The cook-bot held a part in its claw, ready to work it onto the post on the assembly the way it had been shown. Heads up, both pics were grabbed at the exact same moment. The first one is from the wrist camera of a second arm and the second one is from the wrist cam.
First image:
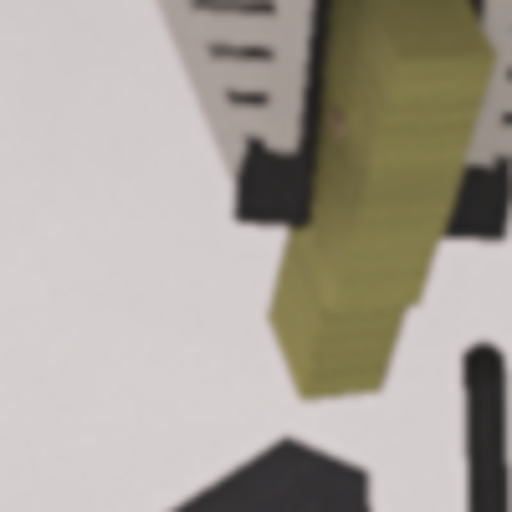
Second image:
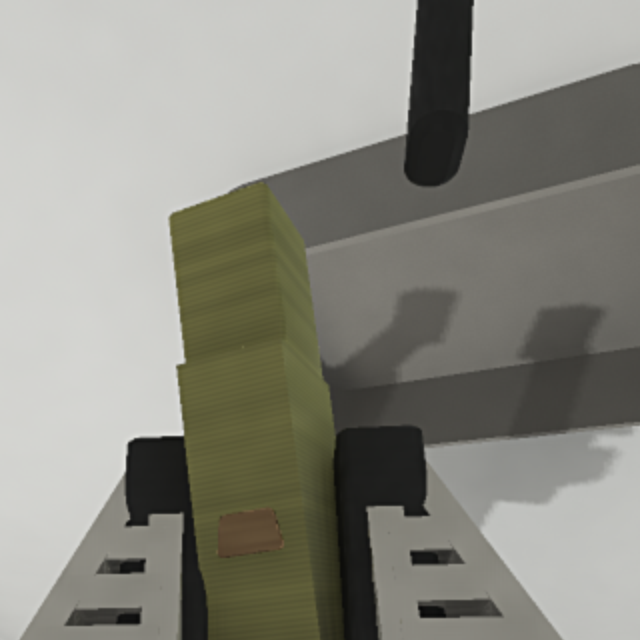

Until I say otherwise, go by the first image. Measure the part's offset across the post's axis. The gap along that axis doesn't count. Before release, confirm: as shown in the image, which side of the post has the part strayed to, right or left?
Left
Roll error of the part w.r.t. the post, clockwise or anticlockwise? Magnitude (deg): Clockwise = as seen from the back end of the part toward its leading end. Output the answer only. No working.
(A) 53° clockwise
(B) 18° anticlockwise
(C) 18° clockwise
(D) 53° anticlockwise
B
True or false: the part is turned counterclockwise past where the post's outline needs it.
True
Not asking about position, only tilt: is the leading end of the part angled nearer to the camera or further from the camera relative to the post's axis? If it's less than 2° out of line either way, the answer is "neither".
Further
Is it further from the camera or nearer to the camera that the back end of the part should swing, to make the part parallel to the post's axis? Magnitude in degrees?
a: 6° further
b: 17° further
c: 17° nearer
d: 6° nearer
b
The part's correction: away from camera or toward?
Away from the camera.
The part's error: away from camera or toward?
Toward the camera.
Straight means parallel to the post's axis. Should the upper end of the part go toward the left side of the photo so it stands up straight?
Yes
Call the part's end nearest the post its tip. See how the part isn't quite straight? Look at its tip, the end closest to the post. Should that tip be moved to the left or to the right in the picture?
Right
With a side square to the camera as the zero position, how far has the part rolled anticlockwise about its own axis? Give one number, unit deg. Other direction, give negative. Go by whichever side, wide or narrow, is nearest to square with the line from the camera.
29
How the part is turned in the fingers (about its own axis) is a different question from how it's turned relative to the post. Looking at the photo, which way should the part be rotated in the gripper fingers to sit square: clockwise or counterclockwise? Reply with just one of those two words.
clockwise
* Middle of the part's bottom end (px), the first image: [324, 354]
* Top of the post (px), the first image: [484, 354]
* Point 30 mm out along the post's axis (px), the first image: [477, 121]
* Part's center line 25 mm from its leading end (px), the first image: [367, 195]
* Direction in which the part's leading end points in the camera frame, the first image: [-0.23, 0.71, 0.66]
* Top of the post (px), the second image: [434, 159]
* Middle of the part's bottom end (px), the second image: [239, 227]
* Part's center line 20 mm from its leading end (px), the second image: [262, 414]
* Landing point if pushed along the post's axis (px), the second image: [245, 195]
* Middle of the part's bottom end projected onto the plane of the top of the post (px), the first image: [326, 388]
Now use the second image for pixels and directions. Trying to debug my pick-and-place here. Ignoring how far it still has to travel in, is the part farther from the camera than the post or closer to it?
Farther
